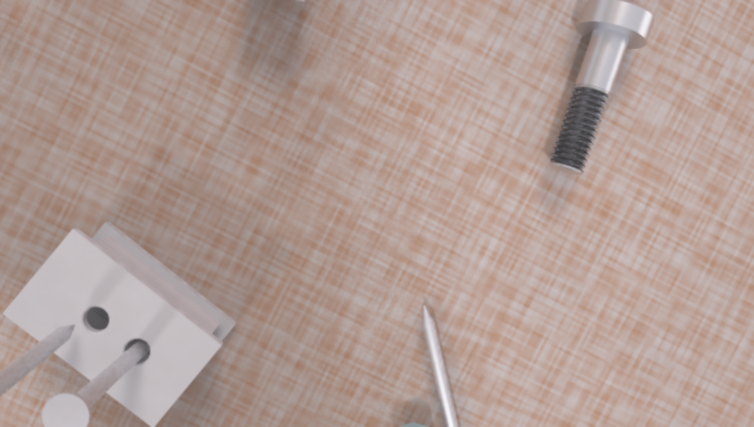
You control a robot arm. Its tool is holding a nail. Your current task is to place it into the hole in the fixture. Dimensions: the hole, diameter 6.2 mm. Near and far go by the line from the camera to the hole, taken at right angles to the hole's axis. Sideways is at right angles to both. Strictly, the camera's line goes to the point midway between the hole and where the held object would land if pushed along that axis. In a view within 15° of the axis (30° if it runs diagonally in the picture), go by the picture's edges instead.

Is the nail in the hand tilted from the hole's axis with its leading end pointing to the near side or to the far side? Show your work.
If it were straight, the nail would be seen about 24° from end-on
It's seen about 32° from end-on
Its back end leans 32 - 24 = 8° to the far side, so its leading end points to the near side
Final answer: Near side

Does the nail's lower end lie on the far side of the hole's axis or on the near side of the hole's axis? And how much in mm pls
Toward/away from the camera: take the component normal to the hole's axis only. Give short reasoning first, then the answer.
Leading end at (74, 325), hole at (95, 319)
Gap along the axis ≈ 3.2 mm
Pushed straight in, it lands at (79, 322)
Its miss has a component of 14.9 px to the far side
Scale that way ≈ 4.23 px/mm
Offset = 14.9 / 4.23 = 3.5 mm
Final answer: 3.5 mm to the far side

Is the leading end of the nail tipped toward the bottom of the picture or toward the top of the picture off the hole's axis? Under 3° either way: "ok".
Up

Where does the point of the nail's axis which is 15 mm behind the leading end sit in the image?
(41, 351)

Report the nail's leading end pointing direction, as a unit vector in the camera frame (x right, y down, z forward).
[0.00, -0.20, 0.98]
